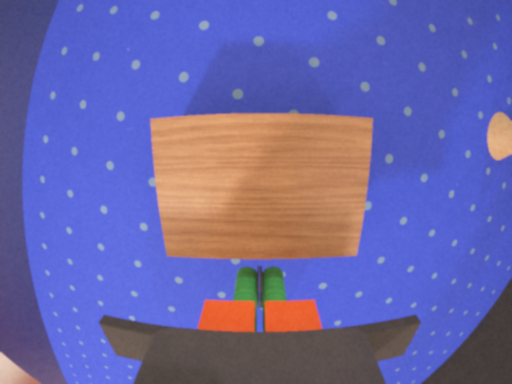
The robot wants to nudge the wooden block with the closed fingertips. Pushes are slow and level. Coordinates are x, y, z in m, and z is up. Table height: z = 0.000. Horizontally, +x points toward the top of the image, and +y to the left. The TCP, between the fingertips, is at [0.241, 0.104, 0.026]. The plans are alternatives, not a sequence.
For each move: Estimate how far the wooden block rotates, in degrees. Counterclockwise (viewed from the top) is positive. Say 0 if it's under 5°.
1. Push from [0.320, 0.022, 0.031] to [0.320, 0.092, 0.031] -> 28
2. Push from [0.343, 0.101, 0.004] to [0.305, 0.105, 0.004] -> 0
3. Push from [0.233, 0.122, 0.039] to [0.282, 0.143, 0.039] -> -24
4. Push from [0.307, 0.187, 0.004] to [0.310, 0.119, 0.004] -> -13
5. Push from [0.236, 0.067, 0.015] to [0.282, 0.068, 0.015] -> 18
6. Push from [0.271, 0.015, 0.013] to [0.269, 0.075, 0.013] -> -19
